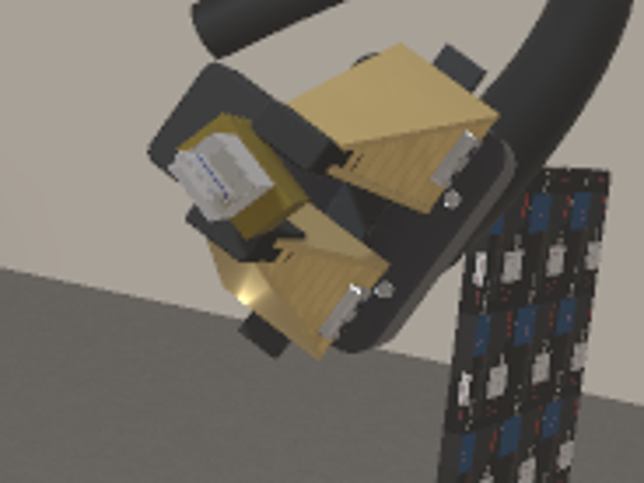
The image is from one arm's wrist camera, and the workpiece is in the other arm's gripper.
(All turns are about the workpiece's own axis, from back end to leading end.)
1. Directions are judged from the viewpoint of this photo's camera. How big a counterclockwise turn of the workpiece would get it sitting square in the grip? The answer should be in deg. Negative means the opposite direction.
17
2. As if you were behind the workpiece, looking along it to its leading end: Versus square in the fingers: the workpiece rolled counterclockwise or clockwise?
counterclockwise
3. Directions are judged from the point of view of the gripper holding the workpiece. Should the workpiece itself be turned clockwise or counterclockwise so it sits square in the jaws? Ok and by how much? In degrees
clockwise, 17°
